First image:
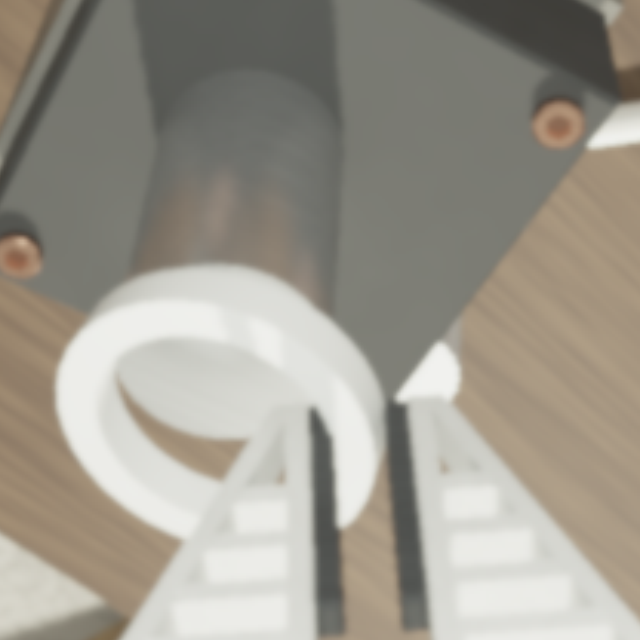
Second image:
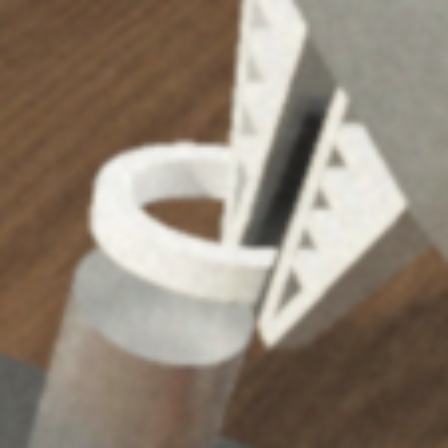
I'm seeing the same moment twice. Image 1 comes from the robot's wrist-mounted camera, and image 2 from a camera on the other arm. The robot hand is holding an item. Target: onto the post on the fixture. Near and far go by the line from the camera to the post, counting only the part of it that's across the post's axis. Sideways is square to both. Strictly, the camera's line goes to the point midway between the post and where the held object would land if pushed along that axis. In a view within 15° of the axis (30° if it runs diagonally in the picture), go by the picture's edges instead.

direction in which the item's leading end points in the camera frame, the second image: [-0.07, 0.93, 0.35]
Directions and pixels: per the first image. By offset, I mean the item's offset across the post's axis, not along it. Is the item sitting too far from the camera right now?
No
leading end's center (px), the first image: (230, 399)
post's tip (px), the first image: (222, 355)
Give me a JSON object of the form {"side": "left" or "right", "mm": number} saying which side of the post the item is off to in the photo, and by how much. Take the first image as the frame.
{"side": "right", "mm": 1}
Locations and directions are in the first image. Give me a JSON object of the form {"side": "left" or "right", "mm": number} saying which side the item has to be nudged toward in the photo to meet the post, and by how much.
{"side": "left", "mm": 1}
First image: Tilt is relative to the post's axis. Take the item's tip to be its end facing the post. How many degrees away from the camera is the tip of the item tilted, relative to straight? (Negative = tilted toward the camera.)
-4°
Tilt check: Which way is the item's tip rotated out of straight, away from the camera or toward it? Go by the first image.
The tip is rotated 4° toward the camera.
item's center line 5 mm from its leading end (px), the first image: (214, 433)
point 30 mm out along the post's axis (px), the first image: (192, 561)
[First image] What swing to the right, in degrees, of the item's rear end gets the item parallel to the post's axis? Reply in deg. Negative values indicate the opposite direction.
13
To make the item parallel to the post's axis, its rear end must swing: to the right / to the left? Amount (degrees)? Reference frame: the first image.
13° right
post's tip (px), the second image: (163, 300)
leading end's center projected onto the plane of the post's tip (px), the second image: (197, 312)
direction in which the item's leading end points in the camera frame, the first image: [0.26, -0.65, 0.72]
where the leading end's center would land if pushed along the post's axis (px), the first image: (240, 325)
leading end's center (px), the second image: (220, 240)
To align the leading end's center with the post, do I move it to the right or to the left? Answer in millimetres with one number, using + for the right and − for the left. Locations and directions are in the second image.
-4
